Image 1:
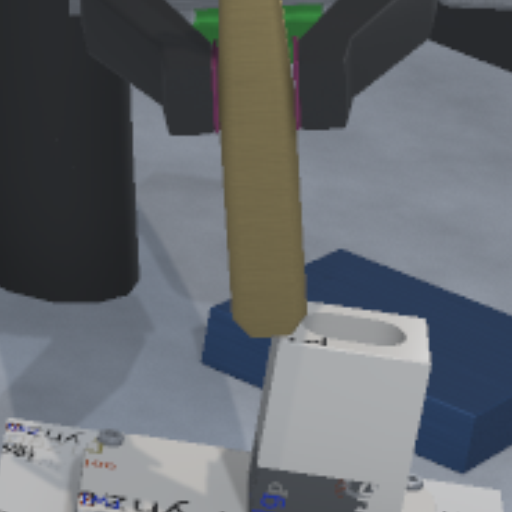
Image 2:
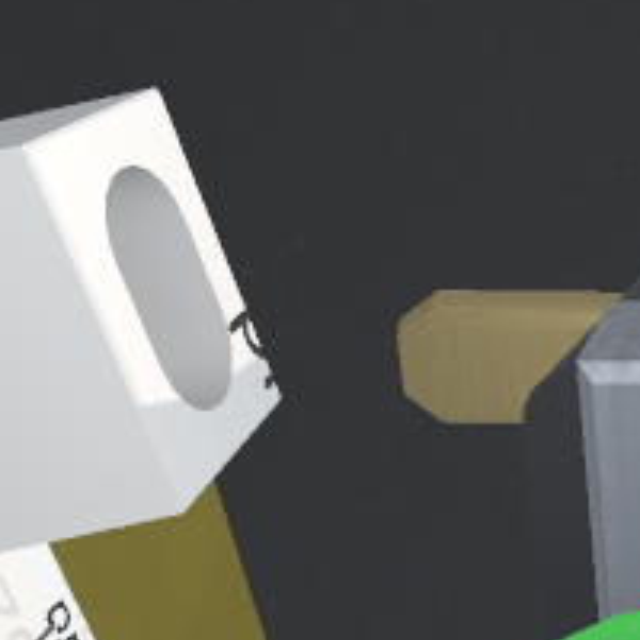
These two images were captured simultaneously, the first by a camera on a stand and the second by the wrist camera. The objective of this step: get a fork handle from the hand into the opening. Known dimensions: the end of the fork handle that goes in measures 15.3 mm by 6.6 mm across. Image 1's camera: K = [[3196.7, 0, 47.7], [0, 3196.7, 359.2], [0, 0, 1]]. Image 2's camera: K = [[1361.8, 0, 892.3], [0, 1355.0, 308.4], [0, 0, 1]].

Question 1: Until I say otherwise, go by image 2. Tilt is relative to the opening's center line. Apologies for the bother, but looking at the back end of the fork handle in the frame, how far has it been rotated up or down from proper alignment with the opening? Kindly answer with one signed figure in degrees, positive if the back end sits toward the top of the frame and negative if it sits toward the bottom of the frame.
-13°
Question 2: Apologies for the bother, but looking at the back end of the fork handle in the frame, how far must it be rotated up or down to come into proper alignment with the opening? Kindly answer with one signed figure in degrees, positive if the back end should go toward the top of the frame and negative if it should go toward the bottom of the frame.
+13°
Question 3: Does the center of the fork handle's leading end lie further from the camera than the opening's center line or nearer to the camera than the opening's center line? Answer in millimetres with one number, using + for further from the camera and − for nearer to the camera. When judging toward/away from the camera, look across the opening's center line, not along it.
+30.5
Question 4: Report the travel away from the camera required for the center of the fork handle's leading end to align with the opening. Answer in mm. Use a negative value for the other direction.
-30.5
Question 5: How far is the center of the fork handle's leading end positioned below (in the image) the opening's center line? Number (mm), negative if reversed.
+11.2
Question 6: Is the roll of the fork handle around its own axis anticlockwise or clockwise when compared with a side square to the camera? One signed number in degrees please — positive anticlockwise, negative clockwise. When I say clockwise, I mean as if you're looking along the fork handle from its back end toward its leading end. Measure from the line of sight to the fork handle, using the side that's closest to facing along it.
+23
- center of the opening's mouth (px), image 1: [354, 329]
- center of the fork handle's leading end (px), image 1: [270, 333]
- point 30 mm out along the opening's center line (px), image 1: [378, 199]
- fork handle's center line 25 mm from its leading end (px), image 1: [263, 217]
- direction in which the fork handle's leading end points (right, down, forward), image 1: [0.08, 0.93, 0.35]
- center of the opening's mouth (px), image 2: [173, 289]
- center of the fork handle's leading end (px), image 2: [406, 356]
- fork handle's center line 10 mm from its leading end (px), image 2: [497, 357]
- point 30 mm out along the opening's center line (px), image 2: [509, 217]
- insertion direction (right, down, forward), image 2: [-0.98, 0.21, -0.01]
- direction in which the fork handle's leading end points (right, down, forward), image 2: [-1.00, -0.01, -0.02]
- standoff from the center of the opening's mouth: 7.6 mm
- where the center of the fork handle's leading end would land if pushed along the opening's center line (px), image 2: [338, 371]
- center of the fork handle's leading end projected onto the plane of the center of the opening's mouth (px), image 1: [264, 367]
